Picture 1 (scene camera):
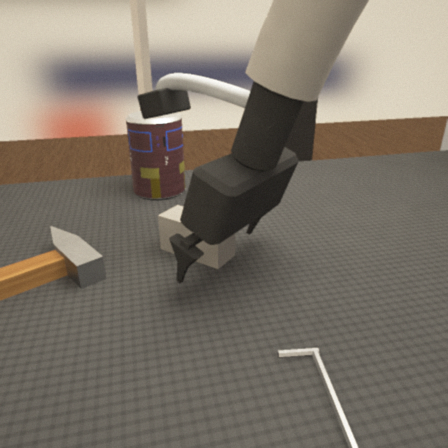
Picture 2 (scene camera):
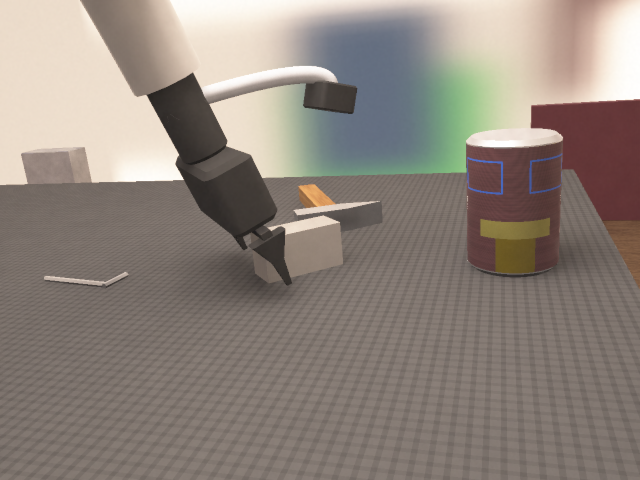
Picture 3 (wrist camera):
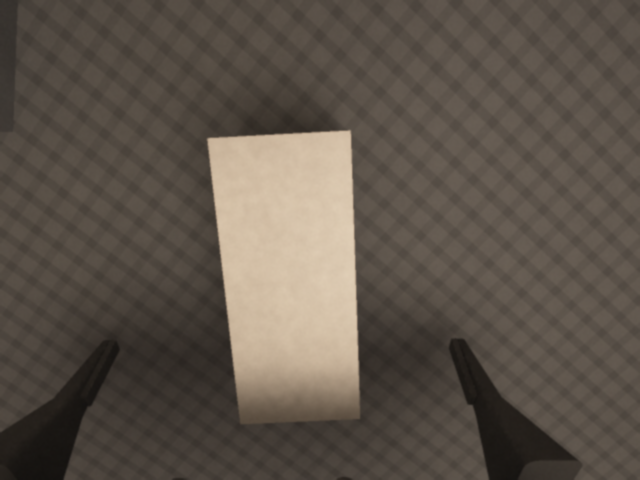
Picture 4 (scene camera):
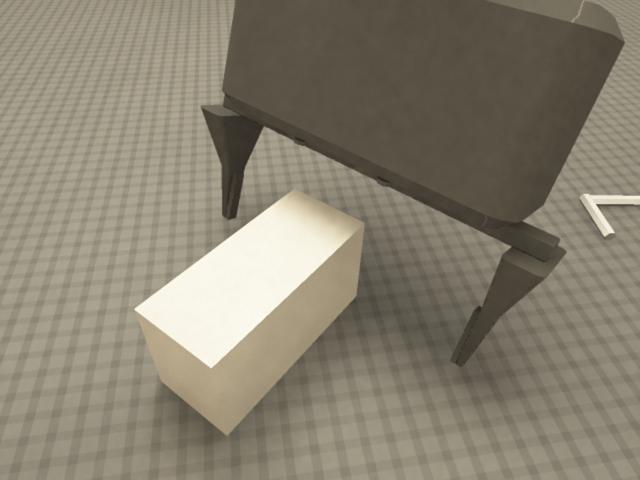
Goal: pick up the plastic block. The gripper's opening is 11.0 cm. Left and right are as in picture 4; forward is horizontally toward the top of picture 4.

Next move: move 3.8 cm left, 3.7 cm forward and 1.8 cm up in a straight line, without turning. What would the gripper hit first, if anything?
The plastic block
